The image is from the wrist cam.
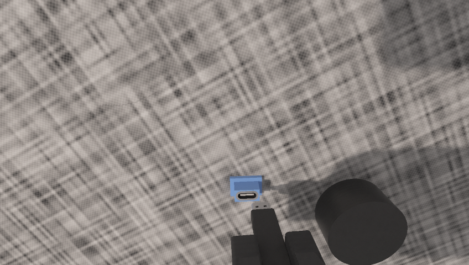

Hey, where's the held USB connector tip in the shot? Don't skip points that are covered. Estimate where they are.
(260, 204)
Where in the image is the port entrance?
(247, 195)
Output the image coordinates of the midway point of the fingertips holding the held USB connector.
(270, 250)
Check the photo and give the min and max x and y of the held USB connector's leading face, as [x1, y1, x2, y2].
[251, 201, 268, 207]
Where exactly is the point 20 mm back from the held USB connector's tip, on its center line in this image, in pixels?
(267, 234)
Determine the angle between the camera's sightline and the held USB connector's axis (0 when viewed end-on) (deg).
36
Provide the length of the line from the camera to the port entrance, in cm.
13.7 cm
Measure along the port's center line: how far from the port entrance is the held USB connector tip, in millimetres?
6.5 mm
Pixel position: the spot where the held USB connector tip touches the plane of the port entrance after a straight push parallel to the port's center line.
(258, 196)
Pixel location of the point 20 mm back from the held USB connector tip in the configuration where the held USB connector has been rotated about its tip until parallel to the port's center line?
(265, 234)
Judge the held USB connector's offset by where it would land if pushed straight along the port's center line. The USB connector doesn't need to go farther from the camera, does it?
No, it doesn't.
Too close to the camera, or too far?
Too far.
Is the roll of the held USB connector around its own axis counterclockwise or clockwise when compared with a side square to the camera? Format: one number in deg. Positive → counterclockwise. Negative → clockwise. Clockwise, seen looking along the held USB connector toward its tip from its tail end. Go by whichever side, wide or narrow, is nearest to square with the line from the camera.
-11
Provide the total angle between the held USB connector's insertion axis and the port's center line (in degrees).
2
